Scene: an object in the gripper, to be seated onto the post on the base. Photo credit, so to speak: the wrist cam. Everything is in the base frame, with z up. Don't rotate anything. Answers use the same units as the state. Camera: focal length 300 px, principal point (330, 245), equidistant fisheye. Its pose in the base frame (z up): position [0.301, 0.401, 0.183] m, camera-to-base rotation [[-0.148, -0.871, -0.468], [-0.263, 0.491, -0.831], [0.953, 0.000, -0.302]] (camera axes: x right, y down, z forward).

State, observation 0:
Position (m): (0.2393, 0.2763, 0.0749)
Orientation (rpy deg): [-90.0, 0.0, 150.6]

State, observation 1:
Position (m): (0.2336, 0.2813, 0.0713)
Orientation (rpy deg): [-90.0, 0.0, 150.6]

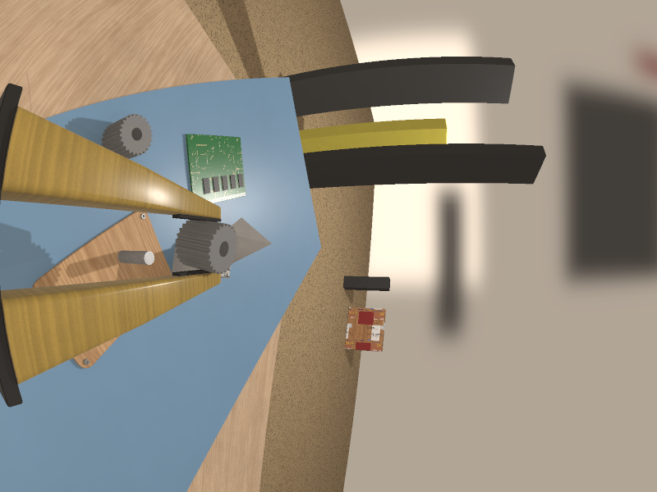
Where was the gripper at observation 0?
(0.2393, 0.2763, 0.0749)
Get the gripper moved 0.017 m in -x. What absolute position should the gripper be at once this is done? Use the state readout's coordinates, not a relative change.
(0.2166, 0.2813, 0.0713)
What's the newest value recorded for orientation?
[-90.0, 0.0, 150.6]
